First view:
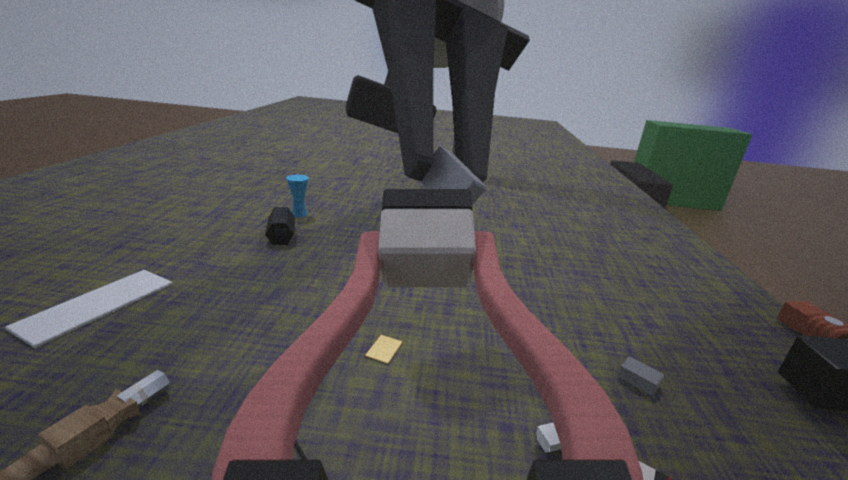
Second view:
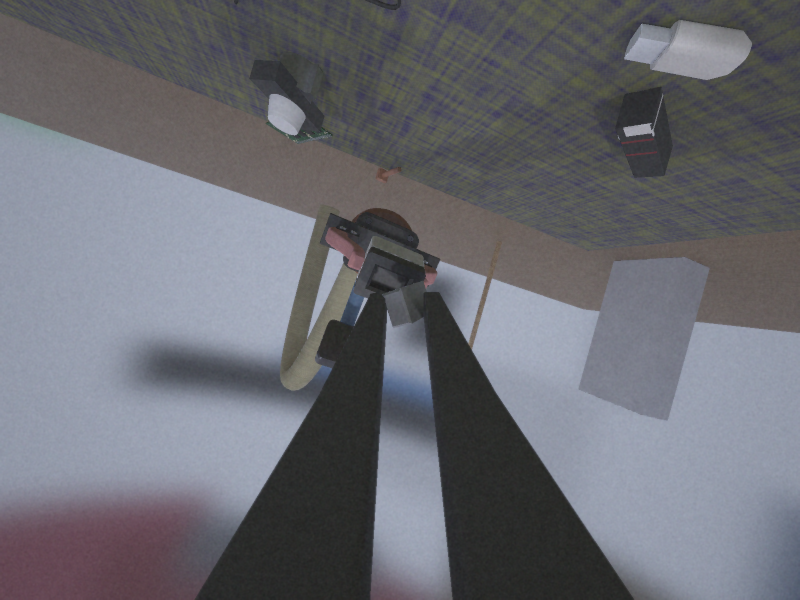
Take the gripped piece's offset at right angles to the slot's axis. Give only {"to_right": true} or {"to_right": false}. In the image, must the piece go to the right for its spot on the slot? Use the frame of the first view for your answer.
{"to_right": false}
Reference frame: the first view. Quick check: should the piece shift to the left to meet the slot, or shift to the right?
It should shift to the left.
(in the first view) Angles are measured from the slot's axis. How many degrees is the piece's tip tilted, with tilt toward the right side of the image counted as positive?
32°
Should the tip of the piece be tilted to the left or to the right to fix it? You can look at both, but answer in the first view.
The tip should be tilted to the left.
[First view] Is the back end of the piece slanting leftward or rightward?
It slants leftward.
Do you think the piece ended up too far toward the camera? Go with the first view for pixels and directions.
No
